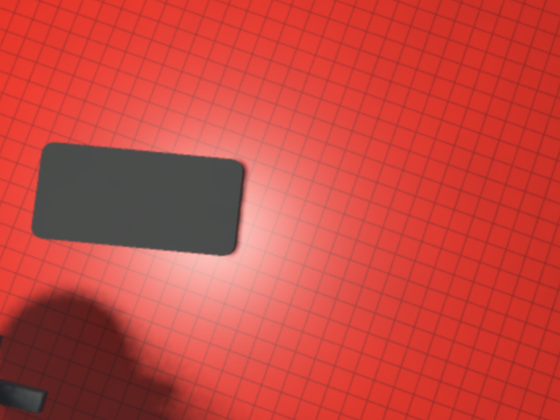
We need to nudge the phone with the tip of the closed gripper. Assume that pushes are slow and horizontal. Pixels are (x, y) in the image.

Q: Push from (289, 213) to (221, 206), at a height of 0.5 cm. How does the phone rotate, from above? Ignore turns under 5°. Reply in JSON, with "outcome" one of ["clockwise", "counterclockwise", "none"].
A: {"outcome": "none"}
